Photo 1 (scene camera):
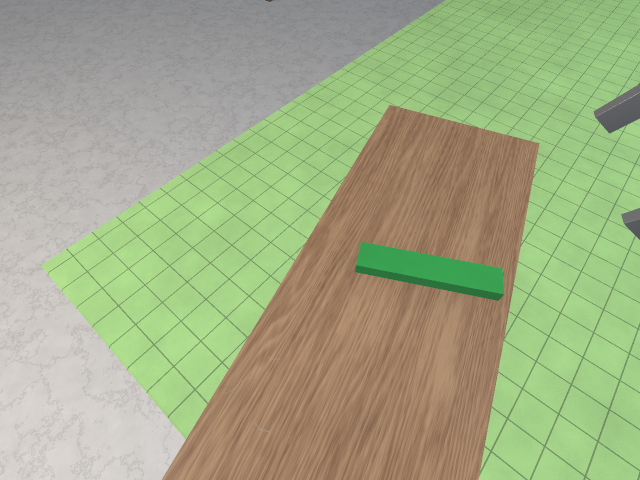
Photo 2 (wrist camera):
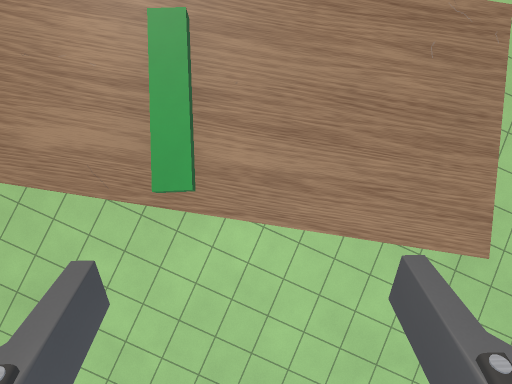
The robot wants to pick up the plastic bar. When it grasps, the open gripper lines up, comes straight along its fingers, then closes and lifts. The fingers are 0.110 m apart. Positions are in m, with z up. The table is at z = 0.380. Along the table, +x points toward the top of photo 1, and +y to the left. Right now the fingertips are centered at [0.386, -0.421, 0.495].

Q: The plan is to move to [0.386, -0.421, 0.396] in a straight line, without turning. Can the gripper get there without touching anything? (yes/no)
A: yes
